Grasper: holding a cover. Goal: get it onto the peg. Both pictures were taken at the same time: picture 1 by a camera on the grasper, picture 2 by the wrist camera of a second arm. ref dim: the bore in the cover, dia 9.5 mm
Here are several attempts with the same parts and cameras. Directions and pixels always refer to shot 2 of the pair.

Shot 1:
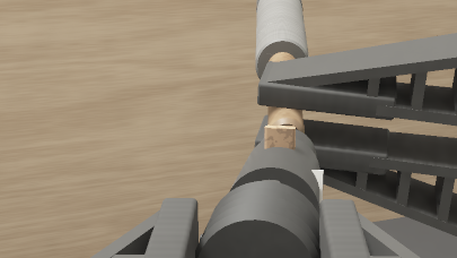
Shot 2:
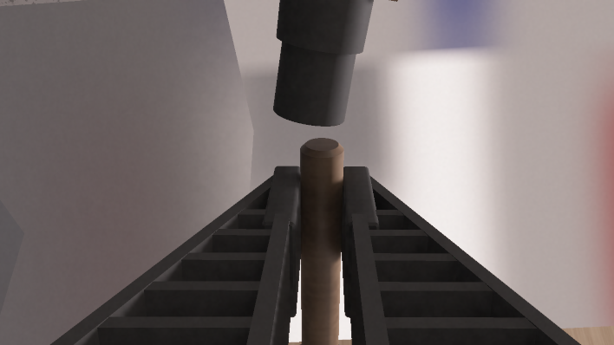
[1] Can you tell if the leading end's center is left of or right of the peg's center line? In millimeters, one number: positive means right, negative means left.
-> -3

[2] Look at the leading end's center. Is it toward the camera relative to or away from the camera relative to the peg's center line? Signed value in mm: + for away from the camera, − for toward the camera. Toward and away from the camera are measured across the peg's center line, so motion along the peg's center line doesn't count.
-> 0

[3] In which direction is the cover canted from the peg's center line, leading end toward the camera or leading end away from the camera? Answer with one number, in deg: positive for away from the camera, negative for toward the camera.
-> -5

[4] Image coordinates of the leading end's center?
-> (308, 115)

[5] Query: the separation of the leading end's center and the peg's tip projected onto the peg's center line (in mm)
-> 6 mm

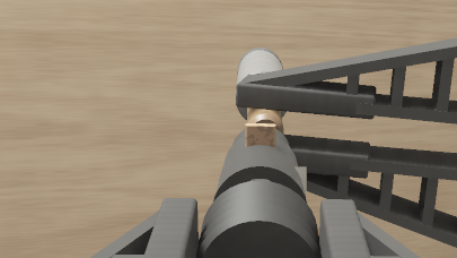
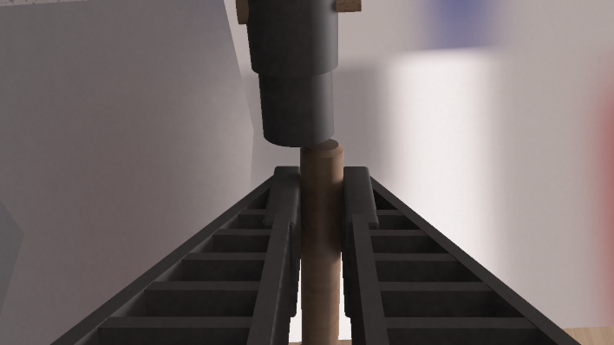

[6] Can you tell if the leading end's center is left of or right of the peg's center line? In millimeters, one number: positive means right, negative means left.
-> -5

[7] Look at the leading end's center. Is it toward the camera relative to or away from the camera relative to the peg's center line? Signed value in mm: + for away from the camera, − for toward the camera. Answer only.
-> +1

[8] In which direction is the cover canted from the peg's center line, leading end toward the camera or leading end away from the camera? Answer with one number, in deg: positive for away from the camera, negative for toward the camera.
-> -1

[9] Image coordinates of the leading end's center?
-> (299, 134)

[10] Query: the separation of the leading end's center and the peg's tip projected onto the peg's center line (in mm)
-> 2 mm

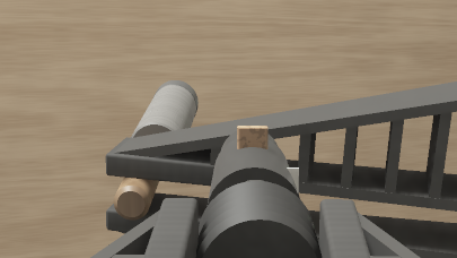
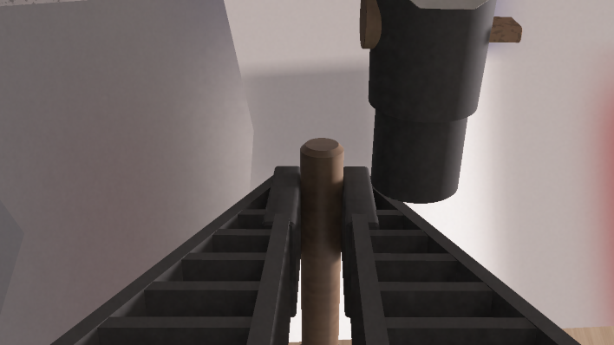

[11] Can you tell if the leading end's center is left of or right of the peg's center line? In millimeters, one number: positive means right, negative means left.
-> +18

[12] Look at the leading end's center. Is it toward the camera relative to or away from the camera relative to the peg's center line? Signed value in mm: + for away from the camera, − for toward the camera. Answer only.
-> -29

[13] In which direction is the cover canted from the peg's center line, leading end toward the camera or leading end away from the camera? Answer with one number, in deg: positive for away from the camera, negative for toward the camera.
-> +2

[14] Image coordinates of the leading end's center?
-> (414, 183)

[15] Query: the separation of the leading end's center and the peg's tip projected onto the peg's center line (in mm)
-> 6 mm
